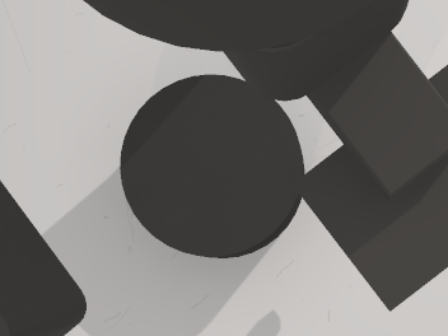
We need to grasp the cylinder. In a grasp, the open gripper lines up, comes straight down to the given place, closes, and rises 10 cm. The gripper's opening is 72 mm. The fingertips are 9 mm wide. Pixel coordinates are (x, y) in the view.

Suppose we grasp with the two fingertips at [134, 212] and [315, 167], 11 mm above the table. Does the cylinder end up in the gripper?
Yes
